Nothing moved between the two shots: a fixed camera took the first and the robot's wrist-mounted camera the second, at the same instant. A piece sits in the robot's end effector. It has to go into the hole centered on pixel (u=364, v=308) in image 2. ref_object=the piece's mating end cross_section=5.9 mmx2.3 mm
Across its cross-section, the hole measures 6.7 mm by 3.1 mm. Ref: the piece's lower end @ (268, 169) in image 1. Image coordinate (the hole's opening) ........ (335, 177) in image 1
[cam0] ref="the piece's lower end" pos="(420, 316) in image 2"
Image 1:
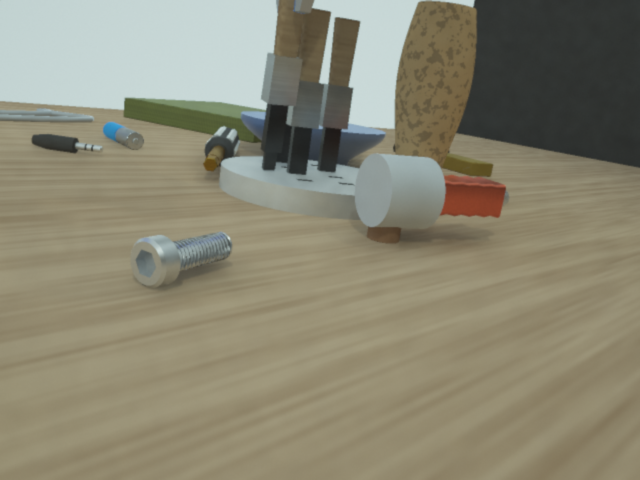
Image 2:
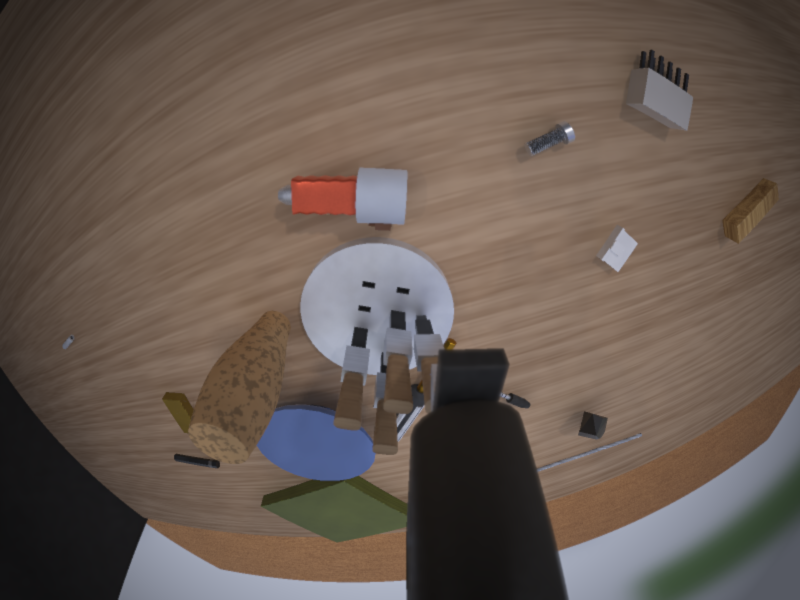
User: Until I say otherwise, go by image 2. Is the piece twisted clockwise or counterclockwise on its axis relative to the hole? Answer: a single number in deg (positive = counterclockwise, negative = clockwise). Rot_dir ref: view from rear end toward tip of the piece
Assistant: 11
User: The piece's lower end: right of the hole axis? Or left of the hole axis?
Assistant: Right
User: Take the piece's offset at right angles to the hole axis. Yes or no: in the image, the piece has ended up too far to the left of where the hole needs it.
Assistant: No
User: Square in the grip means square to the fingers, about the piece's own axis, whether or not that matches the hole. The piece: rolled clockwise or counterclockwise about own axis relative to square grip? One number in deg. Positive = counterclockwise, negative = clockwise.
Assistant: -1
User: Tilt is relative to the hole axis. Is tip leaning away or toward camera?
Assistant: away
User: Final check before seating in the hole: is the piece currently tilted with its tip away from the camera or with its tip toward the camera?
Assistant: It is tilted with its tip 8° away from the camera.
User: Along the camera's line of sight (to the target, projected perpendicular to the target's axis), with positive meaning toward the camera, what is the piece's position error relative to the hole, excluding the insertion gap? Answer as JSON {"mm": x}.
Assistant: {"mm": -4}
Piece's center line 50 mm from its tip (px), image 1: (284, 59)
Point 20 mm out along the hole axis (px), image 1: (341, 135)
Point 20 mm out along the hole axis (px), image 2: (361, 327)
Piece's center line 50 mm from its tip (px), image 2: (431, 361)
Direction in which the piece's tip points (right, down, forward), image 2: [-0.04, -0.37, 0.93]
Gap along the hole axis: 1 mm
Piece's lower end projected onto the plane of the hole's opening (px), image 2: (420, 316)
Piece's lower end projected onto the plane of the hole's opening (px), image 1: (268, 171)
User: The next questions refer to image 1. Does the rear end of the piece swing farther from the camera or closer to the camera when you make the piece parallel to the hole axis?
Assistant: Farther
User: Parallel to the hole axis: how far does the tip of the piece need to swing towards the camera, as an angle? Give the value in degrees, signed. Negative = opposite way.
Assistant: 8
